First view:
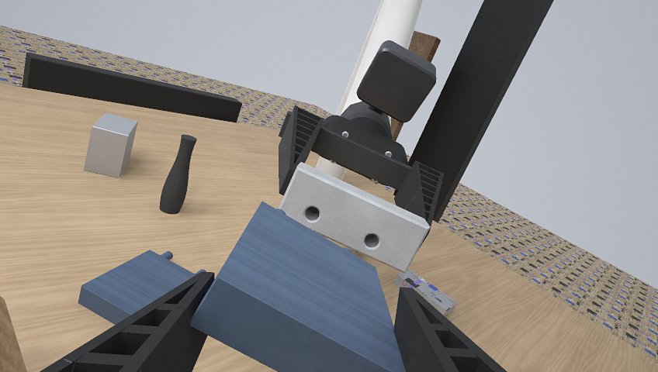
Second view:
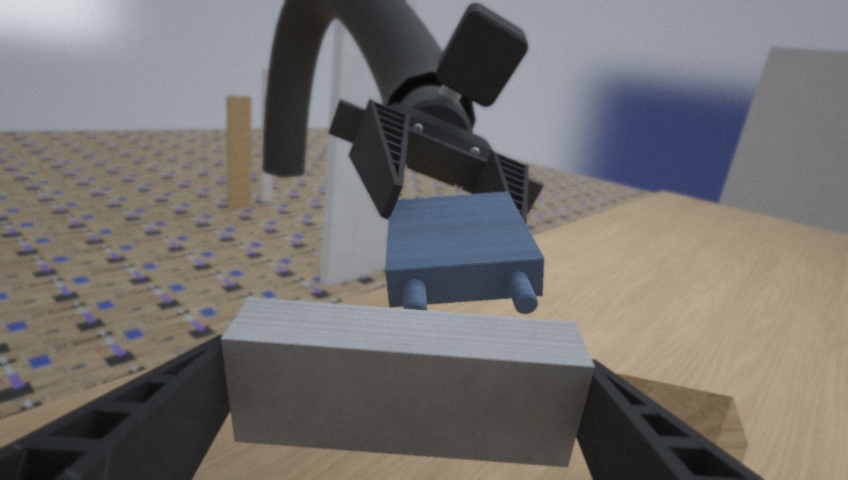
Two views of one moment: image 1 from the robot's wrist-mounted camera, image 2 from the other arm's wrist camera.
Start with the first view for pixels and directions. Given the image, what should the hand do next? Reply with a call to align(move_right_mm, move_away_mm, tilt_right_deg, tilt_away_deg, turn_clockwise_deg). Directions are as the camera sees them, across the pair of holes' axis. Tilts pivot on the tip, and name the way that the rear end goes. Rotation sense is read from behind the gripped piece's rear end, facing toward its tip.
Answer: align(12.5, 3.3, -4, -1, -7)

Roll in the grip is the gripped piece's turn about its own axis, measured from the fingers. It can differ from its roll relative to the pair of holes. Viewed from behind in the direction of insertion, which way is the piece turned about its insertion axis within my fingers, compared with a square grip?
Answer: Clockwise

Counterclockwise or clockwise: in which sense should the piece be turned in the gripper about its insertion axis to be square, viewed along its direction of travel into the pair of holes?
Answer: Counterclockwise
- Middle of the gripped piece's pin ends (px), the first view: x=311, y=235
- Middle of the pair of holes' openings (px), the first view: x=341, y=227
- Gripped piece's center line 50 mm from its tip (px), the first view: x=306, y=297
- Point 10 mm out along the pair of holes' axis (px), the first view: x=341, y=234
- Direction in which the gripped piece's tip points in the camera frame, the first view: [-0.01, -0.22, 0.98]
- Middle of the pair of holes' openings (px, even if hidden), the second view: x=421, y=373
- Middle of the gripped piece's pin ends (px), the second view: x=471, y=309
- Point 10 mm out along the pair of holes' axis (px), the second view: x=423, y=346
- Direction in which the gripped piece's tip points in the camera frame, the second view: [0.04, 0.43, -0.90]
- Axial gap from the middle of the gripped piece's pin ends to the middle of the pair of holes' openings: 28.7 mm
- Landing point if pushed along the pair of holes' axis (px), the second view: x=477, y=377
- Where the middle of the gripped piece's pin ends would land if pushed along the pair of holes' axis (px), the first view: x=317, y=216

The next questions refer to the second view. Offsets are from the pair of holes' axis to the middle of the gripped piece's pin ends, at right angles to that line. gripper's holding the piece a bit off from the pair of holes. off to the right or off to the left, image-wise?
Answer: to the right

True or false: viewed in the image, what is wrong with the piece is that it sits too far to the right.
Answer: True

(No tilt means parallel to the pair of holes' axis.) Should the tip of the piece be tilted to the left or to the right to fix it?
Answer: The tip should be tilted to the left.
